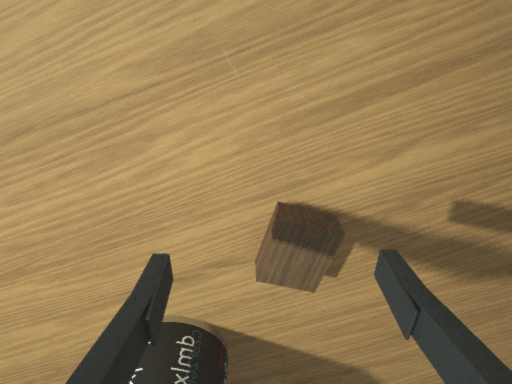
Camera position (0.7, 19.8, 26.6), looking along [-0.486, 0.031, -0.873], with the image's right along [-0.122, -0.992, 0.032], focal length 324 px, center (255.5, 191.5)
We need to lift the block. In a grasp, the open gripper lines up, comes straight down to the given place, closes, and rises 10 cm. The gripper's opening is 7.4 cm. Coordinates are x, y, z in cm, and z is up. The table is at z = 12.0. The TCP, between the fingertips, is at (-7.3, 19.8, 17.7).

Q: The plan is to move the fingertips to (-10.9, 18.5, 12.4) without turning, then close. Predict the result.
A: It's held firmly, and lifts cleanly.

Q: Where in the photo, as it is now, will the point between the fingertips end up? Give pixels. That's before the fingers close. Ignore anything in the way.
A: (295, 245)

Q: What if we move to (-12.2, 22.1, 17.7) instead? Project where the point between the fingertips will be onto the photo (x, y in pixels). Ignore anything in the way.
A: (232, 355)

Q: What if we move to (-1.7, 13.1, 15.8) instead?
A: (461, 66)

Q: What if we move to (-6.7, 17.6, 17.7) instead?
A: (333, 243)

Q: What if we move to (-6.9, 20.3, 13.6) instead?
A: (256, 200)
